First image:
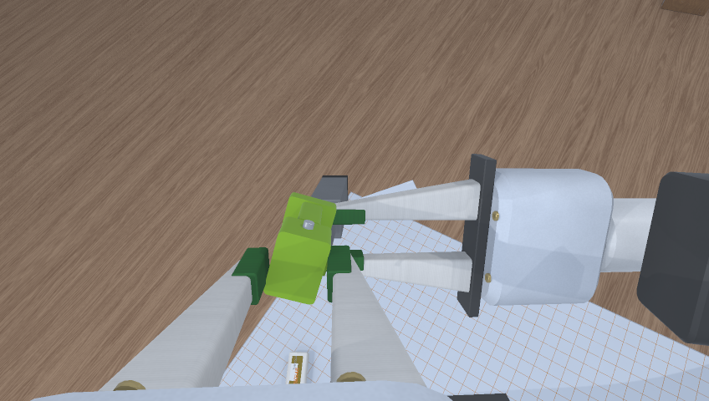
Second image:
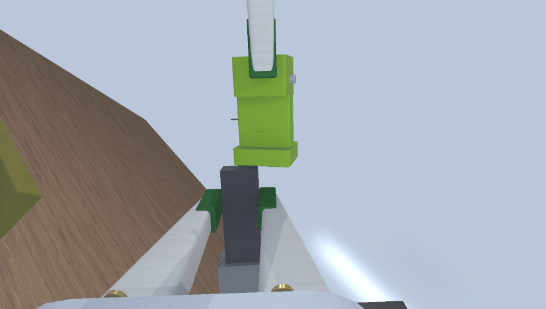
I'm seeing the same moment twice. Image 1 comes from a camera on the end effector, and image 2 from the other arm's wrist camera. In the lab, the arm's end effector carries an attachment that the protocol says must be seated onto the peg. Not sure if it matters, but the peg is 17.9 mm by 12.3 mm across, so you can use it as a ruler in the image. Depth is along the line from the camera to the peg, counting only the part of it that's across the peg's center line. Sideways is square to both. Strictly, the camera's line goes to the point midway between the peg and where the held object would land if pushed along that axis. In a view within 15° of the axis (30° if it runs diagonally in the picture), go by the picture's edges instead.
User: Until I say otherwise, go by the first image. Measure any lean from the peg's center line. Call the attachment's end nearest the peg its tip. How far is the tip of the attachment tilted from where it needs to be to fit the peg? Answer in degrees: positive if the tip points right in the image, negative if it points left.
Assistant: -4°
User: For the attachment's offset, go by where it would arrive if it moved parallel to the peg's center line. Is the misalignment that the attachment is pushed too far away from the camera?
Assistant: No
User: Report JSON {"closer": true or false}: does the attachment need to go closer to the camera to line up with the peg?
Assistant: {"closer": false}
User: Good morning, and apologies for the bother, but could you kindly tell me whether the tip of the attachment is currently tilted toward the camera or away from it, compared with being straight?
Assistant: Away
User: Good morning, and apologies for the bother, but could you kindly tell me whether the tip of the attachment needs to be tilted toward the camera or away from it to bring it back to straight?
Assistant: Toward
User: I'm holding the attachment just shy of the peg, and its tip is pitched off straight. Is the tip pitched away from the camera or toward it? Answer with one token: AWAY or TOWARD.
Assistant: AWAY
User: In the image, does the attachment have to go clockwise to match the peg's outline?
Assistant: No.
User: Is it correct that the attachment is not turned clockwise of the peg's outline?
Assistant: No
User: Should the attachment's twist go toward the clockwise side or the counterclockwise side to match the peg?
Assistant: counterclockwise
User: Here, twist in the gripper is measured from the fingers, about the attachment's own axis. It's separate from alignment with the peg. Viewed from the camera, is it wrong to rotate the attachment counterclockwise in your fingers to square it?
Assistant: No
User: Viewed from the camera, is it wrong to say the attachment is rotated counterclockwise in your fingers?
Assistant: Yes
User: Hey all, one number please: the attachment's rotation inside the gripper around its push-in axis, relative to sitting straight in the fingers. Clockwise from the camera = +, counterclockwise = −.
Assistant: 17°
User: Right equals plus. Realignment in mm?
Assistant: 8.0 mm
